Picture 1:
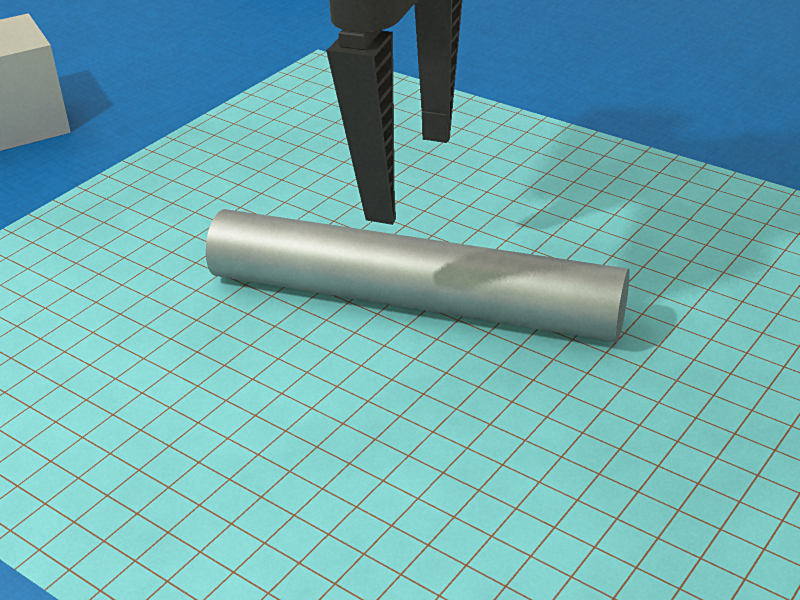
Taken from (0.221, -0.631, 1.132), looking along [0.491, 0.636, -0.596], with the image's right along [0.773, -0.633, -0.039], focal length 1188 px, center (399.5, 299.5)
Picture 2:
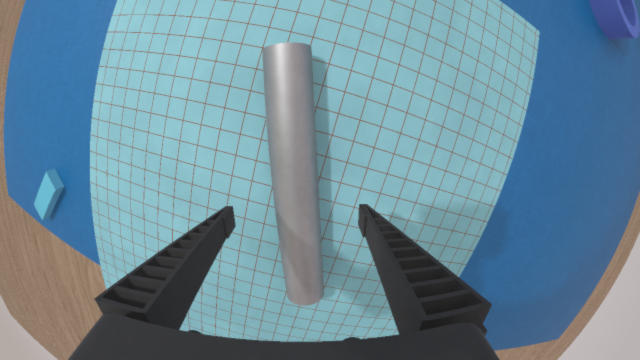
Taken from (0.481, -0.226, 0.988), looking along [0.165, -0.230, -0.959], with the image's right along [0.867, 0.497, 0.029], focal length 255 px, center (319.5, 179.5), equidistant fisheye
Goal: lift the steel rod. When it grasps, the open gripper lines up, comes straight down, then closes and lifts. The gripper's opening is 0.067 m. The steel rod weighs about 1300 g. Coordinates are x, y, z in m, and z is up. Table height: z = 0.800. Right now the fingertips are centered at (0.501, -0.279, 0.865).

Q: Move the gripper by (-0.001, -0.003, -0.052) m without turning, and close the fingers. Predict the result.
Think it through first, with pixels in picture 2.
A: Open fingertips: (251, 189) and (343, 187)
Their height above the table: 0.013 m
Way in: clear.
The fingers overlap it by 0.019 m from their tips.
Width at the pads: 0.033 m
Once gripped, the pads press on it head-on.
Weight: about 1300 g
Center of mass: (295, 188), 0.002 m horizontally from the middle of where it's gripped
The pads can hold that.
Answer: It's held firmly, and lifts cleanly.
